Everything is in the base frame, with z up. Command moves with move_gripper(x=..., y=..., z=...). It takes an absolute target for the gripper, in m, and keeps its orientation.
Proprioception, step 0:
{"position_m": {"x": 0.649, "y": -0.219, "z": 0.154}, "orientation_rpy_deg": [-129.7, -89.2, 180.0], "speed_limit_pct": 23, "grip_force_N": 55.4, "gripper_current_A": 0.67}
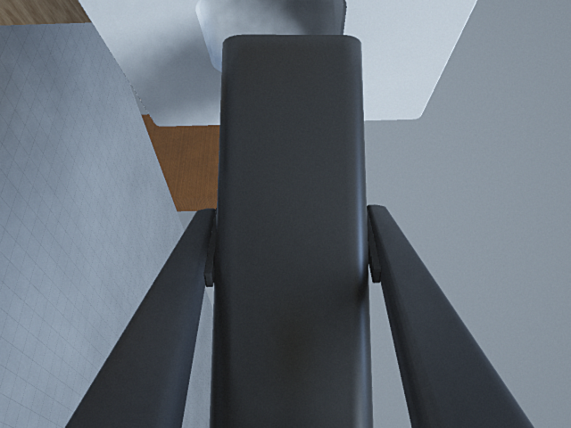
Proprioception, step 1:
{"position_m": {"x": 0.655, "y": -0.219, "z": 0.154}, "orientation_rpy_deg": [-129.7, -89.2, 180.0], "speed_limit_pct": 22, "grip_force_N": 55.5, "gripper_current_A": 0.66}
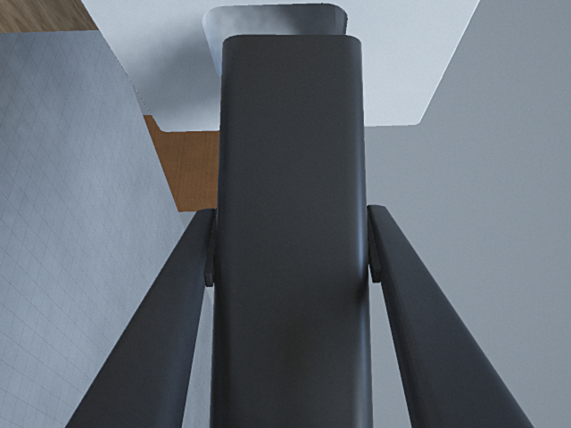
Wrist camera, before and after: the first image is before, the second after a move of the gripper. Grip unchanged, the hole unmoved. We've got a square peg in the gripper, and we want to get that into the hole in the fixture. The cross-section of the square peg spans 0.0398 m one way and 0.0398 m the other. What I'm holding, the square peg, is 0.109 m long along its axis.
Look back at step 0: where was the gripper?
{"x": 0.649, "y": -0.219, "z": 0.154}
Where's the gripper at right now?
{"x": 0.655, "y": -0.219, "z": 0.154}
